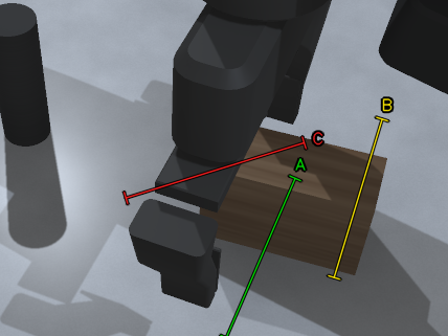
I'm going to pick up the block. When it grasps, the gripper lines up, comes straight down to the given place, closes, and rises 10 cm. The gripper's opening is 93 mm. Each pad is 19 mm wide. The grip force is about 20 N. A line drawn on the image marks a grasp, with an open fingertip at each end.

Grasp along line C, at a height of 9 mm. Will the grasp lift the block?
No
